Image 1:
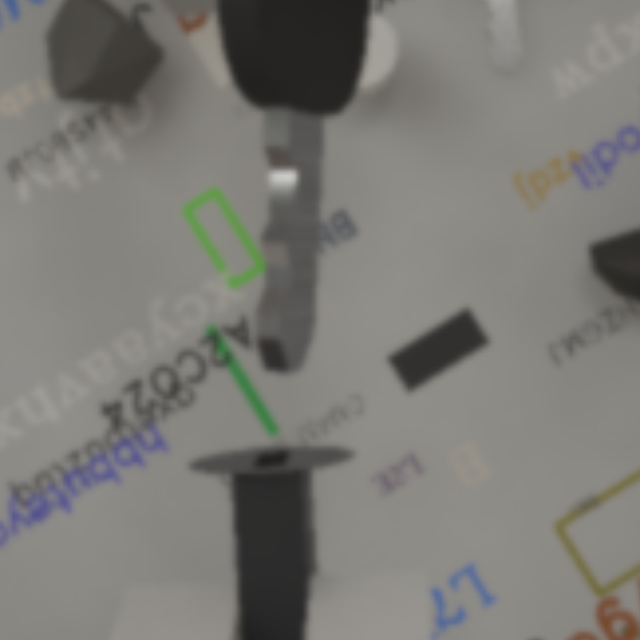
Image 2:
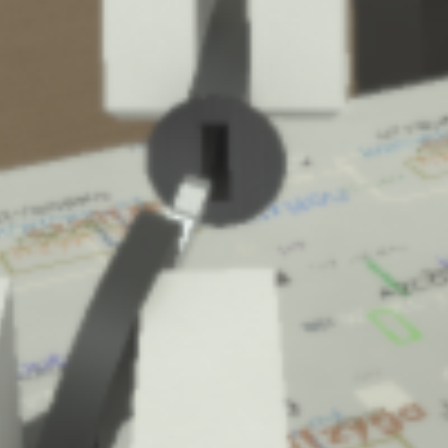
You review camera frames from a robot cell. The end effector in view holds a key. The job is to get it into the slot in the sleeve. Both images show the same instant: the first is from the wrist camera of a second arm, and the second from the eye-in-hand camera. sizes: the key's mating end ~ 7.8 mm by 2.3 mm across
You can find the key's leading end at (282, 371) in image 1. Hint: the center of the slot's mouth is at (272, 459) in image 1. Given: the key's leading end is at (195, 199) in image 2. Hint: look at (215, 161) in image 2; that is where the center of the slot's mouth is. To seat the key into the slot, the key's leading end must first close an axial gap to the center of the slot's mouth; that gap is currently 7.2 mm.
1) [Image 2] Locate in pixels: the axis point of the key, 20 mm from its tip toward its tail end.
(143, 302)
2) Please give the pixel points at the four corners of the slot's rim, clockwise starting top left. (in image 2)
(200, 122), (227, 122), (230, 200), (203, 200)
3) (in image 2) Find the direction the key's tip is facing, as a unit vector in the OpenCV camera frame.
[0.22, -0.23, 0.95]
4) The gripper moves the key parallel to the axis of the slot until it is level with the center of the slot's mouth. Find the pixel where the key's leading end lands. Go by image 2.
(202, 167)
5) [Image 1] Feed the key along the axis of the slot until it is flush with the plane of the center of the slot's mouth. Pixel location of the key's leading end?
(287, 457)
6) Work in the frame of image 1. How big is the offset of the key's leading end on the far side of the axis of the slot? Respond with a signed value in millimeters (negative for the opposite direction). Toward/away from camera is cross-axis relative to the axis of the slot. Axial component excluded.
0.5
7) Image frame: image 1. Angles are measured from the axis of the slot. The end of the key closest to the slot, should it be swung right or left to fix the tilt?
It should be swung right.
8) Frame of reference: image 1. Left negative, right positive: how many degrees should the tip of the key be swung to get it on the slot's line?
6.1°
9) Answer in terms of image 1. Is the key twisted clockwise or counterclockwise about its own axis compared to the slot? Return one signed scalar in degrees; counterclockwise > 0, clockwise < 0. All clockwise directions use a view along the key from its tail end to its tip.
-18.8
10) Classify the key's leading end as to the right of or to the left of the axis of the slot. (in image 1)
Right
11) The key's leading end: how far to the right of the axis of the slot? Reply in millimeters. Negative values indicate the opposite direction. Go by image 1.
1.3
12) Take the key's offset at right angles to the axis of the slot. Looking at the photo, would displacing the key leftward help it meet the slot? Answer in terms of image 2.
No
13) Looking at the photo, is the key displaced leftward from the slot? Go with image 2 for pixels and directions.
Yes
